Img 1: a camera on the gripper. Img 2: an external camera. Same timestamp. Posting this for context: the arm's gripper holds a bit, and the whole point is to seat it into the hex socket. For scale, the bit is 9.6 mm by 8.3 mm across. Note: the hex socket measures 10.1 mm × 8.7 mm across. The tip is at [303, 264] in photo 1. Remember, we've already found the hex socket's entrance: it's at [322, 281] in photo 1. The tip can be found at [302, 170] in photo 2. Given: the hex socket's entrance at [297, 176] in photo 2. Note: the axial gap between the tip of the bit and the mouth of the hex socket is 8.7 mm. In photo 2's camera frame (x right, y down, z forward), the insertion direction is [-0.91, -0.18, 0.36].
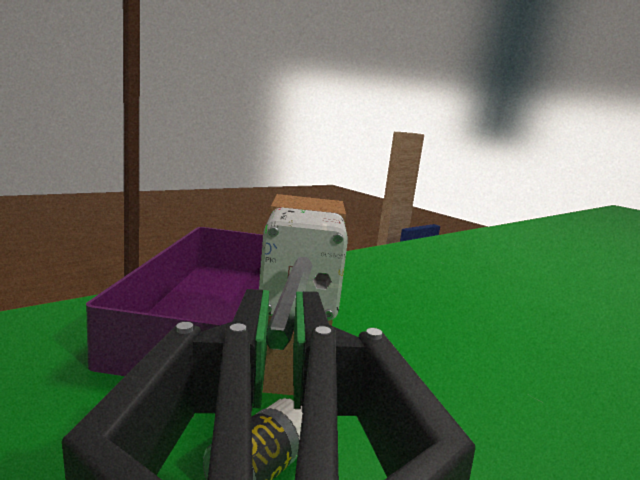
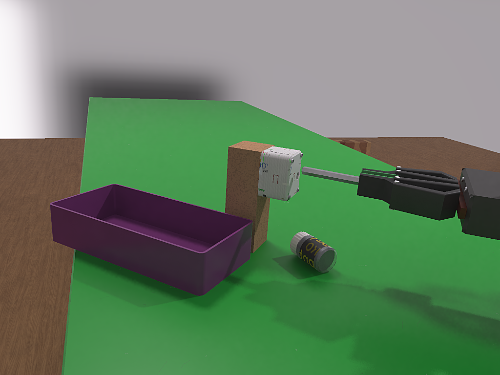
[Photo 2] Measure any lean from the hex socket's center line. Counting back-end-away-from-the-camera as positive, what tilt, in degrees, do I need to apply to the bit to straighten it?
4 degrees
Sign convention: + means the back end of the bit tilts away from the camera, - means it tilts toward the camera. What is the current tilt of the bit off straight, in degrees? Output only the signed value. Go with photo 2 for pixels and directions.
-4
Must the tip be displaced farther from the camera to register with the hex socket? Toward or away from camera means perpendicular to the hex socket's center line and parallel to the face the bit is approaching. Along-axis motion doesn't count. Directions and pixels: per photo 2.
Yes
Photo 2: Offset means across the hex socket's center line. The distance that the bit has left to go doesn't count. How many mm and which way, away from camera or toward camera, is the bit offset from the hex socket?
13.8 mm toward the camera.
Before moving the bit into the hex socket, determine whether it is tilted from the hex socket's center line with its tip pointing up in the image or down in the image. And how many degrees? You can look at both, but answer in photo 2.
1° up
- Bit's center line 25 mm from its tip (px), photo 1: [297, 281]
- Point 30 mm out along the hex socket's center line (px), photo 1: [322, 303]
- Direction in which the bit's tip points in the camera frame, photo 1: [0.07, -0.26, 0.96]
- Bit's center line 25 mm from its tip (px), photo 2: [323, 174]
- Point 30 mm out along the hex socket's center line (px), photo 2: [322, 180]
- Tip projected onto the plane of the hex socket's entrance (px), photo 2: [295, 168]
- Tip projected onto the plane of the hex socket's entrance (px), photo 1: [303, 259]
